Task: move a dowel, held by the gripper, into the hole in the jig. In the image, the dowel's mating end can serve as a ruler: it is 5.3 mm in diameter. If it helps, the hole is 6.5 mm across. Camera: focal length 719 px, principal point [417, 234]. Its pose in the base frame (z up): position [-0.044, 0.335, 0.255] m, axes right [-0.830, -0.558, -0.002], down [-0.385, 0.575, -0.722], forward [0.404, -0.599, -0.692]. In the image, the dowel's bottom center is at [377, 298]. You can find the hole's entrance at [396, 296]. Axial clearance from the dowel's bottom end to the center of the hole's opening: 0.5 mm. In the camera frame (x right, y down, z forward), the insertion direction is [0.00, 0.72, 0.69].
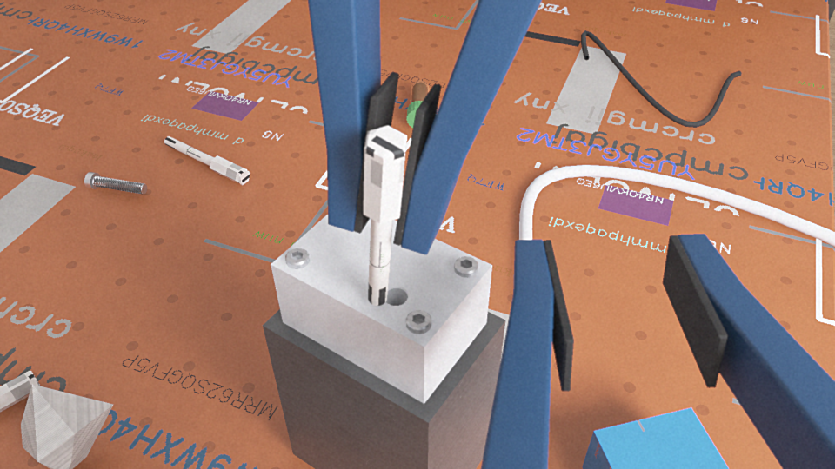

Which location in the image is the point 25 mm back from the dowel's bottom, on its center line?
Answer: [380, 244]
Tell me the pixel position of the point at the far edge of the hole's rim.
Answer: [395, 287]
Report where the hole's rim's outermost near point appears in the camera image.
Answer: [396, 304]
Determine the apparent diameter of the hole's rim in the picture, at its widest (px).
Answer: 23 px
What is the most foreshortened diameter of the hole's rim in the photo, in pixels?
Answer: 17 px
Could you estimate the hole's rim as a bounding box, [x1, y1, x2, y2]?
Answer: [384, 287, 407, 304]
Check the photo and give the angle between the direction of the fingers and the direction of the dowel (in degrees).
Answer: 15°
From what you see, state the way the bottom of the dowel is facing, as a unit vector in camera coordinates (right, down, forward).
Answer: [-0.07, 0.60, 0.79]
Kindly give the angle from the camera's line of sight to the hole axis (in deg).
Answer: 41°
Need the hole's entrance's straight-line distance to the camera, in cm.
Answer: 20.0 cm
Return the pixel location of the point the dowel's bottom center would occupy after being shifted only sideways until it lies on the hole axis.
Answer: [396, 294]
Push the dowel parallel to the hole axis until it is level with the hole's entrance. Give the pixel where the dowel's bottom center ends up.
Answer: [377, 299]
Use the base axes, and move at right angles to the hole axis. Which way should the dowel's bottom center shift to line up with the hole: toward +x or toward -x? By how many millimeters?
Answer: -x, 3.5 mm
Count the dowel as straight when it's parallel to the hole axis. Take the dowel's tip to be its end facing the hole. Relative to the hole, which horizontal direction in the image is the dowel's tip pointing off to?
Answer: Left
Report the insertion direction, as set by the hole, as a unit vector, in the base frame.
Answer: [0.00, 0.00, -1.00]
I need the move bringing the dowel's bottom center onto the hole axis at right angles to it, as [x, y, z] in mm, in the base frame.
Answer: [-3.5, -4.0, 0.0]
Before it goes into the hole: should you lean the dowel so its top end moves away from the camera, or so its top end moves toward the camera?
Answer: away
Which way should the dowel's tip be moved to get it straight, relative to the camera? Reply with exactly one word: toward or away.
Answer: toward
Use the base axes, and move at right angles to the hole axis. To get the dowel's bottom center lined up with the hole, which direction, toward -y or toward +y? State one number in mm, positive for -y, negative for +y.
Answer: 4.0
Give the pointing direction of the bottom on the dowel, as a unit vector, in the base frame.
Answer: [0.15, -0.09, -0.98]
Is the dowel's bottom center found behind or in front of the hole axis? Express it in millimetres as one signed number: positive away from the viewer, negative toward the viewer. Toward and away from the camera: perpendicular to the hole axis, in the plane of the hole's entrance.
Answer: -1.0
